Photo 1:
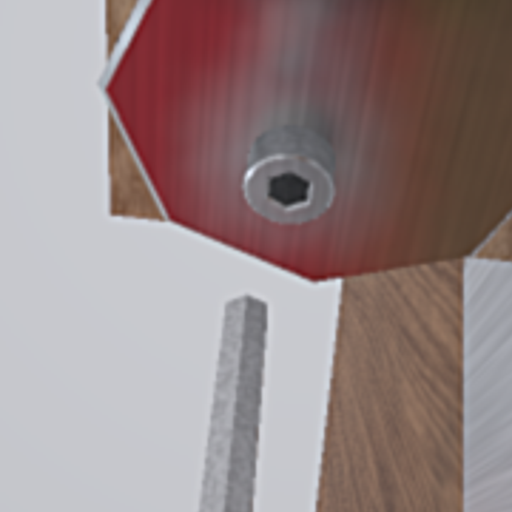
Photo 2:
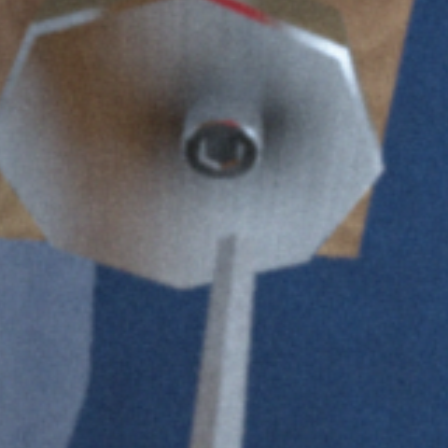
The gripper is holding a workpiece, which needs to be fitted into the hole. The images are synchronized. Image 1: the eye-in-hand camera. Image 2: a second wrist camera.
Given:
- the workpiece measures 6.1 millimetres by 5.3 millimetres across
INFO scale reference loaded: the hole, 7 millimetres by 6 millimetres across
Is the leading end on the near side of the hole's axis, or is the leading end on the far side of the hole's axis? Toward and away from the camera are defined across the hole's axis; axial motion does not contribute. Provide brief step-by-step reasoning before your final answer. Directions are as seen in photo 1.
Photo 1: leading end at [247, 308], hole at [288, 191]
Photo 2: leading end at [237, 245], hole at [221, 152]
Let g be the gap along the axis, d the offset away from photo 1's camera, and s the offset to the right in photo 1
s ≈ -3.5 mm
In photo 1 it looks 15.4 mm out along the axis: 0.66 g + 0.75 d + 0.02 s = 15.4
In photo 2 it looks 13.2 mm out along the axis: 0.66 g - 0.75 d = 13.2
Solving: g = 21.7 mm, d = 1.5 mm
=> far side
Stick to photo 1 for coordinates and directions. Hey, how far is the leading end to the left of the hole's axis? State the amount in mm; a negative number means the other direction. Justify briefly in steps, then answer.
Leading end at [247, 308], hole at [288, 191]
Gap along the axis ≈ 21.8 mm
Pushed straight in, it lands at [264, 196]
Its miss has a component of 23.7 px left
Scale that way ≈ 6.72 px/mm
Offset = 23.7 / 6.72 = 3.5 mm
=> 3.5
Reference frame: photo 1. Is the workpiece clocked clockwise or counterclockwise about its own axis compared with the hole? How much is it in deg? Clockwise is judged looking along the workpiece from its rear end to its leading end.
counterclockwise, 4°
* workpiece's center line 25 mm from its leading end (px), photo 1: [227, 493]
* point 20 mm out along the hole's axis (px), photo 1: [276, 293]
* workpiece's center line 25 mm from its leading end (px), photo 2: [220, 406]
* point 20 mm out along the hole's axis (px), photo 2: [213, 241]
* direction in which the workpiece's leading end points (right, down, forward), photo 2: [0.00, -0.55, 0.83]
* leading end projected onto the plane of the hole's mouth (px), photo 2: [242, 147]
